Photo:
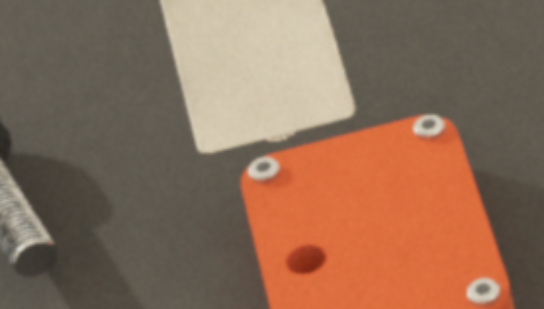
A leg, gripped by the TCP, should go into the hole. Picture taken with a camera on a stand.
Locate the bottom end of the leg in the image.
(278, 128)
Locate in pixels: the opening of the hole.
(306, 259)
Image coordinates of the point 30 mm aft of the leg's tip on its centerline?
(245, 15)
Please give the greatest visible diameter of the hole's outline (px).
41 px
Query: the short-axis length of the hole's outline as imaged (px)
28 px
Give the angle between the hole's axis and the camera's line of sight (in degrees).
46°
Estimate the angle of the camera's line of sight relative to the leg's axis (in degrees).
49°
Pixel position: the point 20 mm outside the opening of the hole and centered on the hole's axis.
(285, 190)
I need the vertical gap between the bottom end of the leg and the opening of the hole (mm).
26.1 mm
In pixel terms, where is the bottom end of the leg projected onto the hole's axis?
(279, 169)
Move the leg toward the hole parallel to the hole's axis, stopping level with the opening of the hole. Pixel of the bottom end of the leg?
(304, 219)
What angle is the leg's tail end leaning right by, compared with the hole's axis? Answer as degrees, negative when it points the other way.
0
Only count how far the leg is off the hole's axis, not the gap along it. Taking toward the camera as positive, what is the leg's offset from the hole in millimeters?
-11.8 mm
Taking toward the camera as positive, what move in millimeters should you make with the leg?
11.8 mm
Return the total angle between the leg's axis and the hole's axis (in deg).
0°
